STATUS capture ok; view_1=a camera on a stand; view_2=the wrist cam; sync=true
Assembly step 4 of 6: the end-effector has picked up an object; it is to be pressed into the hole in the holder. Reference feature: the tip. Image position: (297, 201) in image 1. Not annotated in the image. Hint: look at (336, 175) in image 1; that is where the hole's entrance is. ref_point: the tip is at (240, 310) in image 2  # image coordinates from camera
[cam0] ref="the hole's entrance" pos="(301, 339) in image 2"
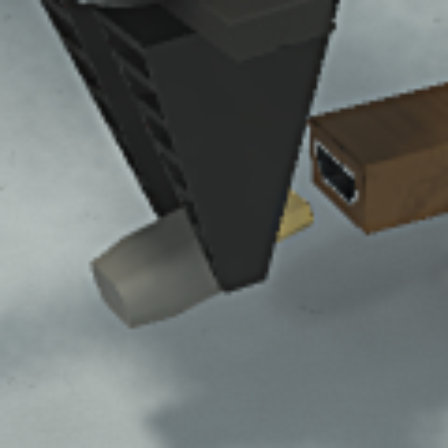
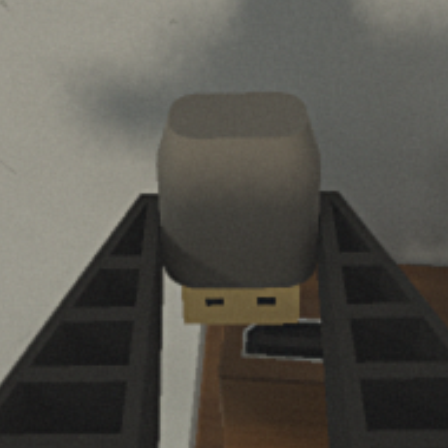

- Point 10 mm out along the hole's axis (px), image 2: (303, 303)
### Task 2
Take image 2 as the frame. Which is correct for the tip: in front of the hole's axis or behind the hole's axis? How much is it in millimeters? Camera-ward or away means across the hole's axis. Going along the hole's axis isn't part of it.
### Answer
In front, 1.2 mm
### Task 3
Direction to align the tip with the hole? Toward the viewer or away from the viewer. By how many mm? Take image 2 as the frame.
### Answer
Away, 1.2 mm
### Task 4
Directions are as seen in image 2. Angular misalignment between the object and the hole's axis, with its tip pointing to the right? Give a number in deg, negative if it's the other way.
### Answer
0
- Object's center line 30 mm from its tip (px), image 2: (237, 121)
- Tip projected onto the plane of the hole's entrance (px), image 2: (242, 345)
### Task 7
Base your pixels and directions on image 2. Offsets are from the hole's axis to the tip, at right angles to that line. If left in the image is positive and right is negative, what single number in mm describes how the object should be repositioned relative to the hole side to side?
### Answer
-7.8 mm
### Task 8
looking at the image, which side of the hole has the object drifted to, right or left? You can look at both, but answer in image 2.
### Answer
left
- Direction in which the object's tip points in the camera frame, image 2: [0.03, 0.84, 0.54]
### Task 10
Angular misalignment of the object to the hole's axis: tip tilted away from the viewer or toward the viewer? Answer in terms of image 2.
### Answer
Toward
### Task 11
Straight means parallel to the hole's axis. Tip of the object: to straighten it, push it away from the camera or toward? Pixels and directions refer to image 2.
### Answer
Away
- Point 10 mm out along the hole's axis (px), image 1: (275, 191)
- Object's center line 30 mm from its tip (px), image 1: (116, 292)
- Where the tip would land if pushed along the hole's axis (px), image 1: (355, 186)
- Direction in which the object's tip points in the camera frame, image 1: [0.84, -0.36, 0.40]
